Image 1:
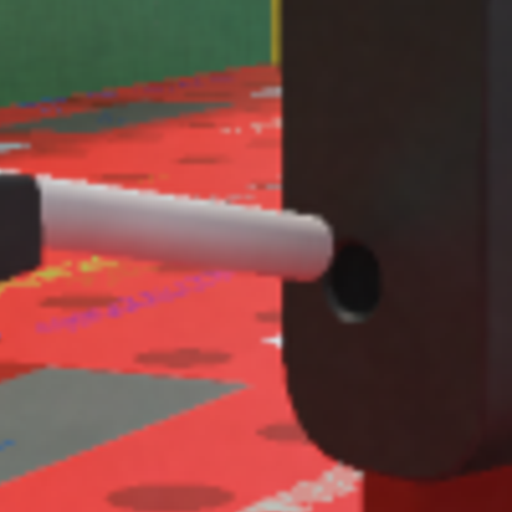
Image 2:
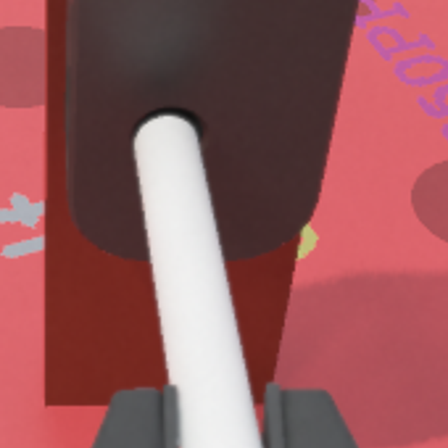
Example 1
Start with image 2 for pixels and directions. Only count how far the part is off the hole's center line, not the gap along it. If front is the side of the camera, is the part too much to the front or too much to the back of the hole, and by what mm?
Too much to the front, 4 mm.
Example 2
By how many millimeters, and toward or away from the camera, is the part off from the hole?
4 mm toward the camera.
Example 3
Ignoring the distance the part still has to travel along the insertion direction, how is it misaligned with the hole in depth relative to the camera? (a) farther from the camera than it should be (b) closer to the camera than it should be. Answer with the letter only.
b
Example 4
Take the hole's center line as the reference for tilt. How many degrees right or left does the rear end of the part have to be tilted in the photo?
3° left.
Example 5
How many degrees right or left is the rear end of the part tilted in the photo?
3° right.
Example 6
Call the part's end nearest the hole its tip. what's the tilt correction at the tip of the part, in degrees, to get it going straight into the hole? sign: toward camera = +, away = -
+11°
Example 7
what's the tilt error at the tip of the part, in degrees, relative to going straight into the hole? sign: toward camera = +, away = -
-11°
